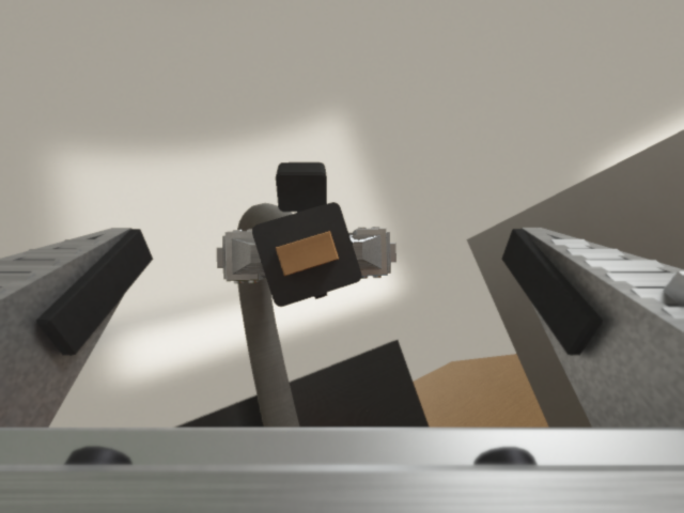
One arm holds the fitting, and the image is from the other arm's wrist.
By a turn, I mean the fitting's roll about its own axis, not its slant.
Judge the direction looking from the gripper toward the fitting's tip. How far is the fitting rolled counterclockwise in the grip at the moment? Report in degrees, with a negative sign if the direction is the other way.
-16

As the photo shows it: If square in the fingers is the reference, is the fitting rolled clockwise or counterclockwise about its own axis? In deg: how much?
Counterclockwise, 16°

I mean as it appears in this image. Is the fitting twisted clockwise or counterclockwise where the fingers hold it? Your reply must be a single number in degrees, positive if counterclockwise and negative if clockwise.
16

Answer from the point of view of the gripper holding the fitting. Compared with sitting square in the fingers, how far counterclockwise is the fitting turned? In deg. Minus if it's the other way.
-16
